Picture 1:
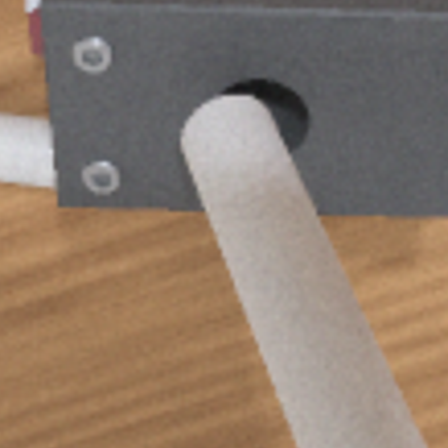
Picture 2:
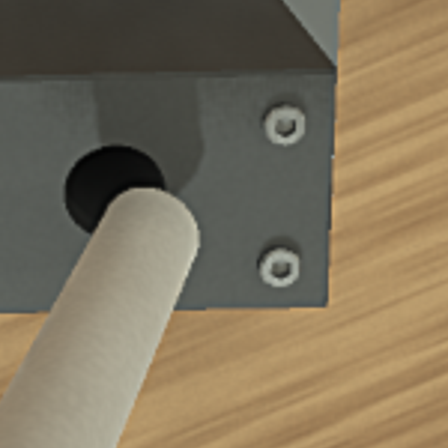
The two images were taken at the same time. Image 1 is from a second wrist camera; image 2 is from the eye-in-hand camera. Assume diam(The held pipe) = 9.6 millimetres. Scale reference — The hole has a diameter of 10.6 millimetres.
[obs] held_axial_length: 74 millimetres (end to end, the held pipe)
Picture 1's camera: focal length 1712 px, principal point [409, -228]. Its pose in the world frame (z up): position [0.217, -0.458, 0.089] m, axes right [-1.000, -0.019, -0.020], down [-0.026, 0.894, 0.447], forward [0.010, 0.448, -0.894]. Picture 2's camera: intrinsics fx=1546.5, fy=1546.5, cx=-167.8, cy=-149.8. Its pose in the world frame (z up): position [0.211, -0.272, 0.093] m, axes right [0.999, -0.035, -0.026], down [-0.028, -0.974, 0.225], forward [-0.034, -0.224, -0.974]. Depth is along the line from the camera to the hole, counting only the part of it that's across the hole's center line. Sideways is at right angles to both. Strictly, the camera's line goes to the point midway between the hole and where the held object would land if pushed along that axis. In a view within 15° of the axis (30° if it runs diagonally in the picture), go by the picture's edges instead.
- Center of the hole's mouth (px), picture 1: [260, 120]
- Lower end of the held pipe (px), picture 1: [226, 133]
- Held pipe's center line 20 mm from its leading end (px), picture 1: [283, 264]
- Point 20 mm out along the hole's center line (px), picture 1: [239, 252]
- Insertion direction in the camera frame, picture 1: [0.02, -0.45, 0.89]
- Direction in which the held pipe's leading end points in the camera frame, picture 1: [-0.35, -0.43, 0.83]
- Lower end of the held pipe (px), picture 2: [150, 232]
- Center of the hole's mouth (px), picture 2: [114, 192]
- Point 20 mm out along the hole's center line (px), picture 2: [147, 288]
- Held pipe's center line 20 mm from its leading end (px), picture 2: [103, 328]
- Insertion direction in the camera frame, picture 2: [0.03, -0.22, 0.97]
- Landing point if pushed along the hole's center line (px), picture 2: [142, 210]
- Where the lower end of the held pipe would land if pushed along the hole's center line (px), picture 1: [232, 103]

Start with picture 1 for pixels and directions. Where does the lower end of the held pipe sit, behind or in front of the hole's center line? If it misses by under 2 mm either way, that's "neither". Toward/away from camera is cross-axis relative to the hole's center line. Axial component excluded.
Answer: neither

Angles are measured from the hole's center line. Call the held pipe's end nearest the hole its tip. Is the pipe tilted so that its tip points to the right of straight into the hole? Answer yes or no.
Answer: no

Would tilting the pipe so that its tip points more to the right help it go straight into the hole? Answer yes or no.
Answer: yes

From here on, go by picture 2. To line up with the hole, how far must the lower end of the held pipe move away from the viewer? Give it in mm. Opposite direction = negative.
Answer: -2.9
